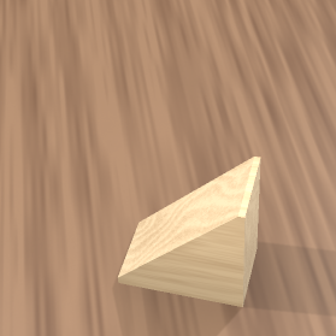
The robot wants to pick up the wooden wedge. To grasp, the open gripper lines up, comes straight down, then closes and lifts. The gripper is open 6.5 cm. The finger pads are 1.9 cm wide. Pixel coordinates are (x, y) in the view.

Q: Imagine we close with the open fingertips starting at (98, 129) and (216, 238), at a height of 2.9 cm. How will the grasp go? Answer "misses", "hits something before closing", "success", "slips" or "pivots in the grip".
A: hits something before closing
